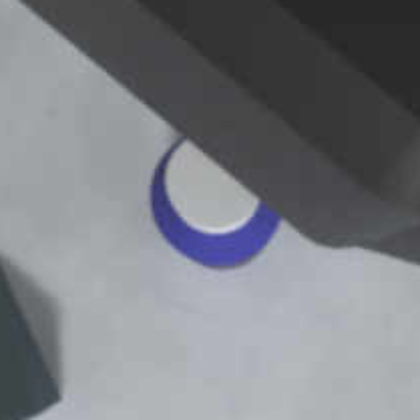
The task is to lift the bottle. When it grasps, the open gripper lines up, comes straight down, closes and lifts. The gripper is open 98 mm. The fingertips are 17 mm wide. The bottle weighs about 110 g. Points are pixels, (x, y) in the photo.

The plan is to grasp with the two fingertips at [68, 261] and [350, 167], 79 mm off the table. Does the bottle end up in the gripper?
Yes
